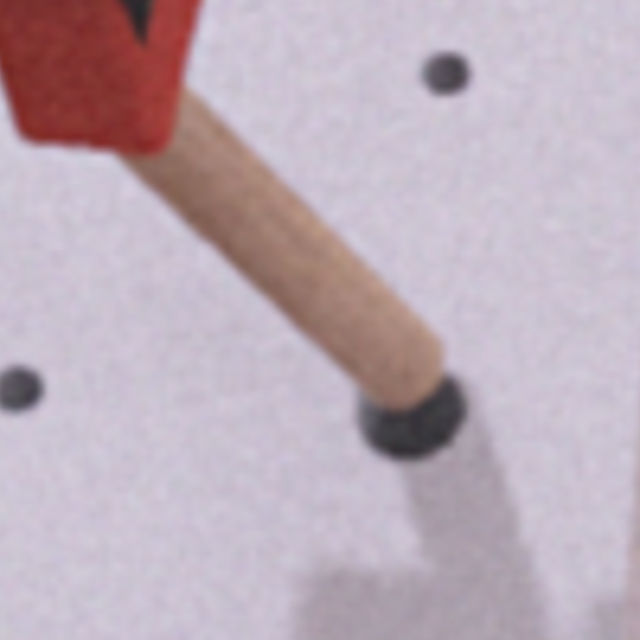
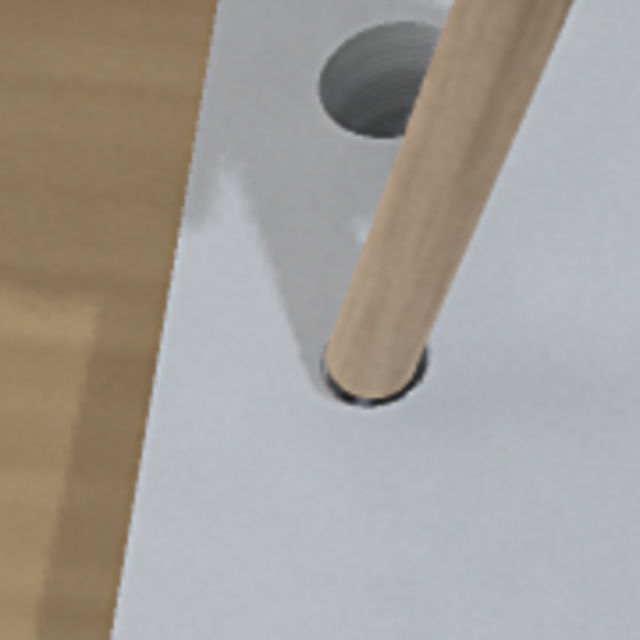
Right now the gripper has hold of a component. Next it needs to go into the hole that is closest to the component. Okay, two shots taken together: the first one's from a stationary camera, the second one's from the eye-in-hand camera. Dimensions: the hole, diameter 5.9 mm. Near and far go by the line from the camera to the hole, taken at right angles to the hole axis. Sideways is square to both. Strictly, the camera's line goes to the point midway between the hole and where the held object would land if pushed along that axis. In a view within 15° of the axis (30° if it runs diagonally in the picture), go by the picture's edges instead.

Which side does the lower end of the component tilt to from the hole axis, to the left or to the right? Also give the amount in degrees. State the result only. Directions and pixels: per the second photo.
Left, 19 degrees

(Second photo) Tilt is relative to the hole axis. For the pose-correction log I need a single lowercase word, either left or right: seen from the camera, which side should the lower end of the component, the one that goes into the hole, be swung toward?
right

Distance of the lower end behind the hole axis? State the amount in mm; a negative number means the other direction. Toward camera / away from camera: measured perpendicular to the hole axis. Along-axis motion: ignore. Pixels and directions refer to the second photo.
-1.4
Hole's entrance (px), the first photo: (408, 410)
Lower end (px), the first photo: (404, 366)
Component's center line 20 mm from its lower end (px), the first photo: (221, 189)
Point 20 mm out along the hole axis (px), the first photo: (364, 240)
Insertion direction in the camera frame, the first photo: [-0.08, 0.39, 0.92]
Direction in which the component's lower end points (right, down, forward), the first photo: [0.27, 0.40, 0.88]
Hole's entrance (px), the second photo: (376, 358)
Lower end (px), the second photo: (371, 357)
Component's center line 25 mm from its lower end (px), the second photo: (482, 78)
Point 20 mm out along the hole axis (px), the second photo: (316, 139)
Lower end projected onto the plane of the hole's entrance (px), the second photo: (377, 380)
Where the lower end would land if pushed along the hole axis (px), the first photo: (408, 385)
